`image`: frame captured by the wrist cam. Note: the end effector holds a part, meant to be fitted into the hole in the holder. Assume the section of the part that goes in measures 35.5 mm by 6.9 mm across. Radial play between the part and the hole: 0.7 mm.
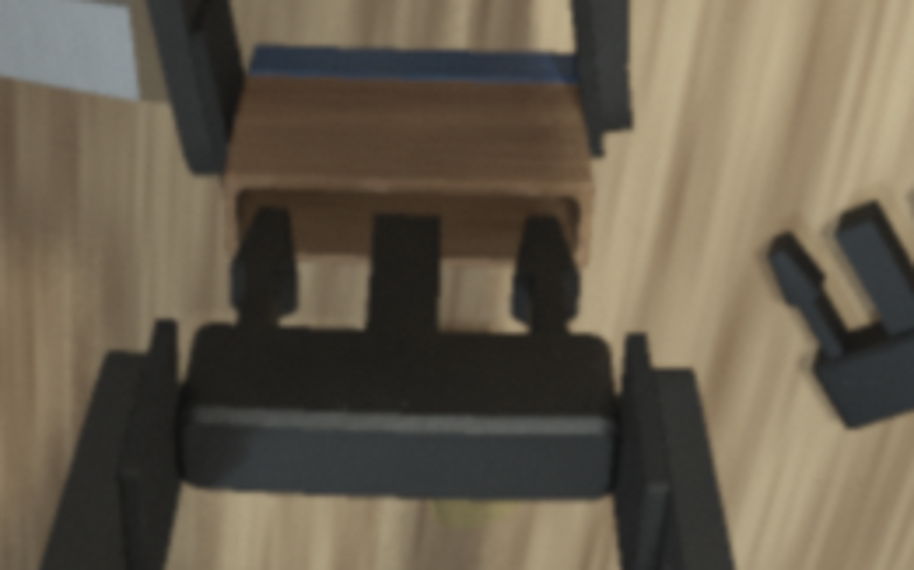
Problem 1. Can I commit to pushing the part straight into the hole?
Yes. It's lined up and straight, so guide it straight in.
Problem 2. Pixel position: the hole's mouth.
(407, 225)
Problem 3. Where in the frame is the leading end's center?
(406, 239)
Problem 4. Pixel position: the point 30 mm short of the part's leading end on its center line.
(399, 414)
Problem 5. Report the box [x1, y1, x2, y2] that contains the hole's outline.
[234, 186, 582, 260]
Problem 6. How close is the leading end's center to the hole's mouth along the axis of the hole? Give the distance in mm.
2.7 mm
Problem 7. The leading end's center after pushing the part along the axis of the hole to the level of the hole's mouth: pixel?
(407, 225)
